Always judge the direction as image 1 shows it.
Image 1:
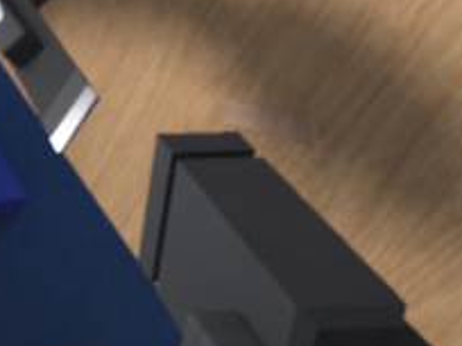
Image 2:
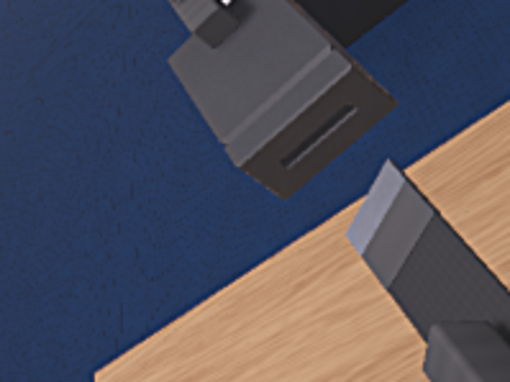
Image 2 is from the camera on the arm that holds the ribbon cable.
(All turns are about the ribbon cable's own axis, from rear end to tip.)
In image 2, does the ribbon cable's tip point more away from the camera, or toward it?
Away
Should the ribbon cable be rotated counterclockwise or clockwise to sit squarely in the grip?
Clockwise
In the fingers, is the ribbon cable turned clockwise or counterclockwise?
Counterclockwise
